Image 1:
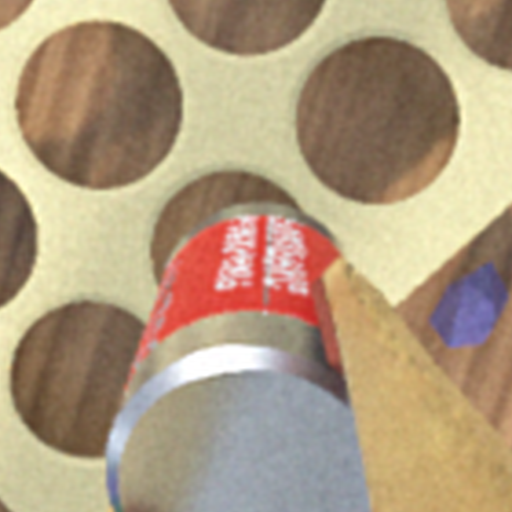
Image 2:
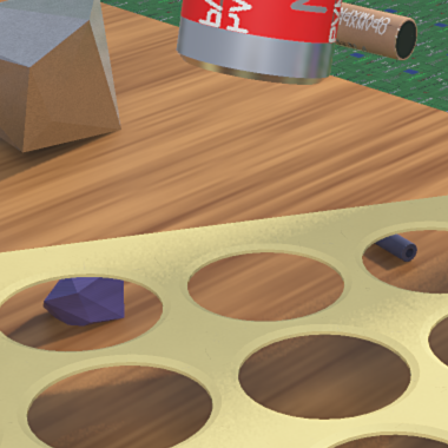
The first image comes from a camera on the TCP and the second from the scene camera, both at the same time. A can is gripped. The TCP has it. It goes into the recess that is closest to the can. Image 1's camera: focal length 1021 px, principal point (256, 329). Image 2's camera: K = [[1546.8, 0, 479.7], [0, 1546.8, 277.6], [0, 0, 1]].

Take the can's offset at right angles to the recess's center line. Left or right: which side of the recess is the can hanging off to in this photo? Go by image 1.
right

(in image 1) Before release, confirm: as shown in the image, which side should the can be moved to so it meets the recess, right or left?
Left

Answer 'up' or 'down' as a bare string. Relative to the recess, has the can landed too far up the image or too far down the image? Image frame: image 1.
down

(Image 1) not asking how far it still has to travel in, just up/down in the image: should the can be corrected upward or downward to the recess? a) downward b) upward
b

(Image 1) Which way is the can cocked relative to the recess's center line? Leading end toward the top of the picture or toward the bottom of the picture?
Up

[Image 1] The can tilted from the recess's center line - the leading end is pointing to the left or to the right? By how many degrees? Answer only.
Right, 3.0 degrees

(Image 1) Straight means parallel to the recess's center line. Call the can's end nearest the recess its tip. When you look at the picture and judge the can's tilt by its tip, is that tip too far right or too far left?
The tip is too far right.
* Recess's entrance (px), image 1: (232, 253)
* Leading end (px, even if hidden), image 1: (261, 295)
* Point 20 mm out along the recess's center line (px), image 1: (232, 258)
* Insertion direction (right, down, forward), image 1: [-0.03, -0.13, 0.99]
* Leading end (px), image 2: (252, 70)
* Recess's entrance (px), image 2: (266, 280)
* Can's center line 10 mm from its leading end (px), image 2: (258, 29)
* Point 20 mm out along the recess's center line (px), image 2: (265, 210)
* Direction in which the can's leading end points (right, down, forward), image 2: [-0.18, 0.96, 0.23]
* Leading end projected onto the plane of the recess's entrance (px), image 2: (255, 269)
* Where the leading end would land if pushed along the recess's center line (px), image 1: (254, 272)

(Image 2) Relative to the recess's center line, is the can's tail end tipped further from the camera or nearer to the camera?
Further

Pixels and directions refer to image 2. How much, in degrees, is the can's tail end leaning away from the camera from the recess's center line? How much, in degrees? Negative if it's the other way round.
12.2
